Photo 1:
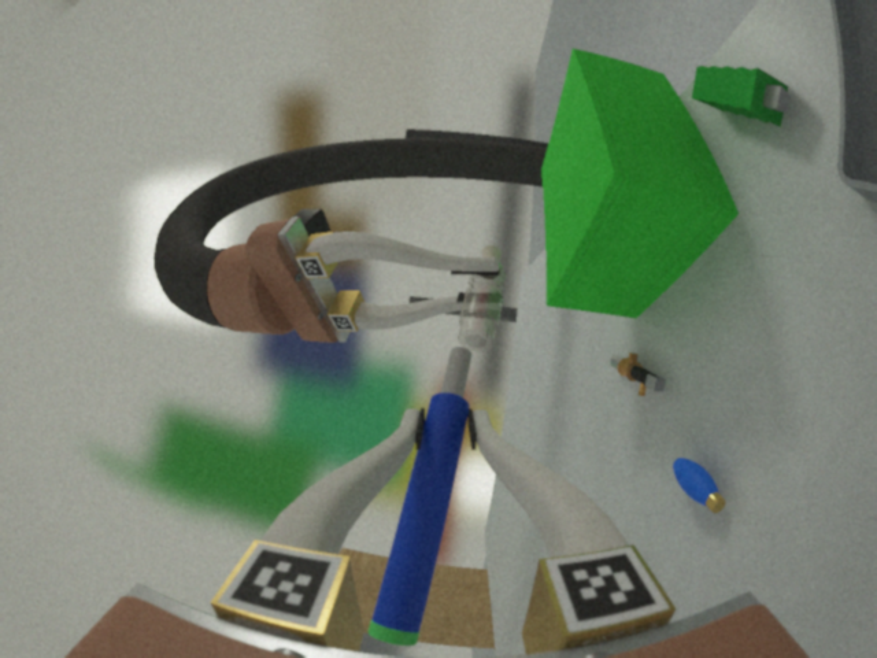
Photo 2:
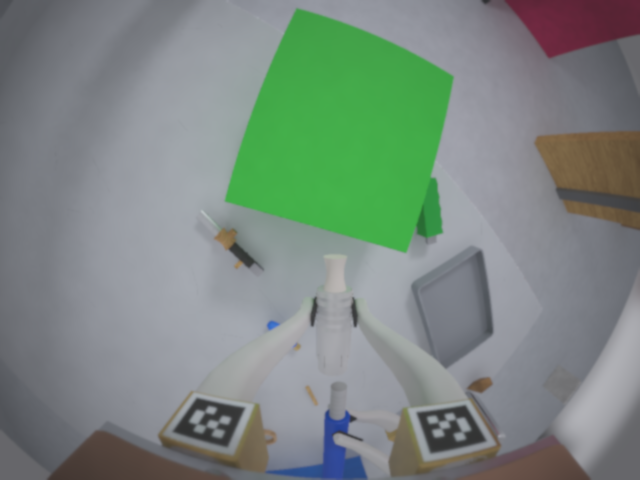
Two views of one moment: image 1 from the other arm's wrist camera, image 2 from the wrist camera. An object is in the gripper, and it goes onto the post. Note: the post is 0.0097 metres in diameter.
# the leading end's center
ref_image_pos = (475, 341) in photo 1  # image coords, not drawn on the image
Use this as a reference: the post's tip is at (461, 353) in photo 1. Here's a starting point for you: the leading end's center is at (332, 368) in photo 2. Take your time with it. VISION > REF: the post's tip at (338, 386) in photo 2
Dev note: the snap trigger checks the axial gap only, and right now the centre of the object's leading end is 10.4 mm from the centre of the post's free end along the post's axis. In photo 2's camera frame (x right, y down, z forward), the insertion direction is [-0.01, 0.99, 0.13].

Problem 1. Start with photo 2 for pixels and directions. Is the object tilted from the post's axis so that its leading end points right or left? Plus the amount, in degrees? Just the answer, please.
0.2° right
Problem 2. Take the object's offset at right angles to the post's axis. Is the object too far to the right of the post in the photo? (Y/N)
N
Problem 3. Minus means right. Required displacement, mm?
-4.2 mm
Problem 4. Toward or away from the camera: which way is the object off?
Away from the camera
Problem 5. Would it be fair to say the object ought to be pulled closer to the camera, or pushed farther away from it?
pulled
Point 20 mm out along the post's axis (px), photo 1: (468, 319)
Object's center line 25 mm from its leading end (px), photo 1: (482, 302)
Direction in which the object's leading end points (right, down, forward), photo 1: [-0.21, 0.76, -0.61]
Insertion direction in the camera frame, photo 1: [-0.21, 0.76, -0.61]
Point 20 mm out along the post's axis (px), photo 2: (340, 358)
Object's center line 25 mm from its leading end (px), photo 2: (333, 331)
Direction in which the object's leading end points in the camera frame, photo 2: [-0.01, 0.99, 0.13]
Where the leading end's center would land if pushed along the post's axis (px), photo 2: (331, 381)
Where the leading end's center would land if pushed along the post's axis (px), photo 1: (471, 359)
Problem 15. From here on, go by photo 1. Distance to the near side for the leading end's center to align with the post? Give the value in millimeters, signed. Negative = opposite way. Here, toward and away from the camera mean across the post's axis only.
2.9
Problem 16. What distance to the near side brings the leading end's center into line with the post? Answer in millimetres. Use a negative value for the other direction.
2.9
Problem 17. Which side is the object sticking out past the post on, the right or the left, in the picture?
right
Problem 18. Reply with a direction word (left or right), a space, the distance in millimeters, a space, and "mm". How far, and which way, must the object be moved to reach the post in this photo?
left 5.2 mm
